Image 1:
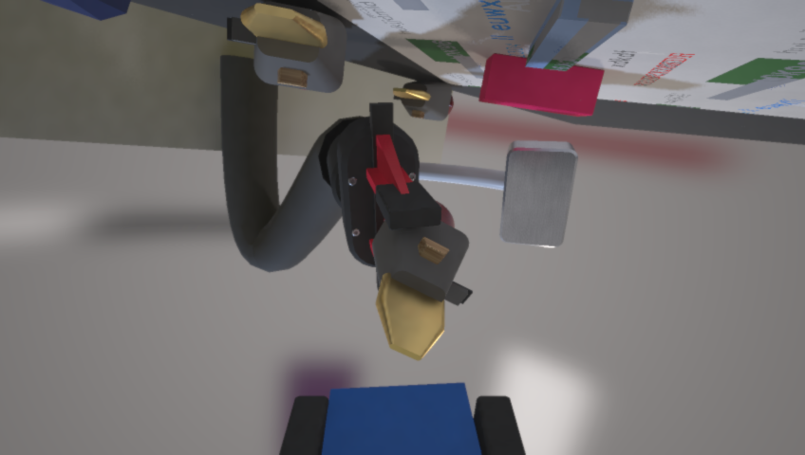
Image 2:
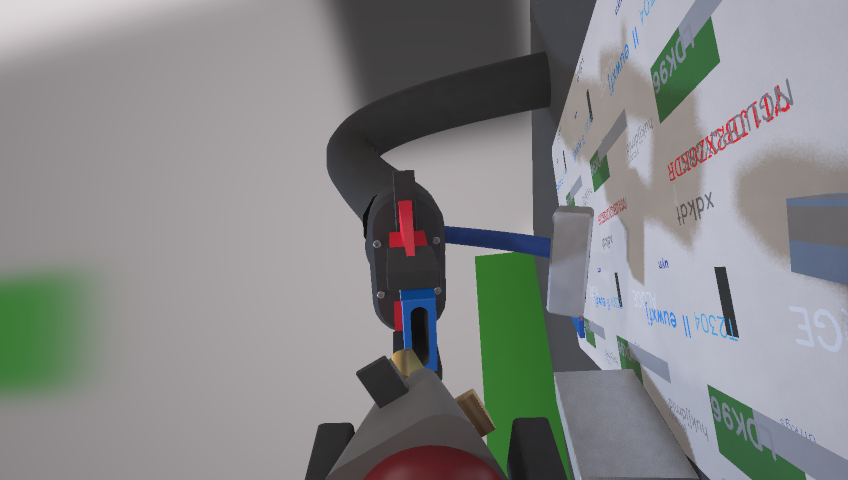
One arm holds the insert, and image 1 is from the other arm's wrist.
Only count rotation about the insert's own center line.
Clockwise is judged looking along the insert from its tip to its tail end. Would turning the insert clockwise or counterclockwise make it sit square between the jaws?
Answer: Counterclockwise
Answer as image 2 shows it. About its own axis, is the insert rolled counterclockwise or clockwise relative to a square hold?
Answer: Counterclockwise
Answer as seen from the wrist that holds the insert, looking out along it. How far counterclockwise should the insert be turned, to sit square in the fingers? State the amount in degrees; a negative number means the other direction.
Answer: -28
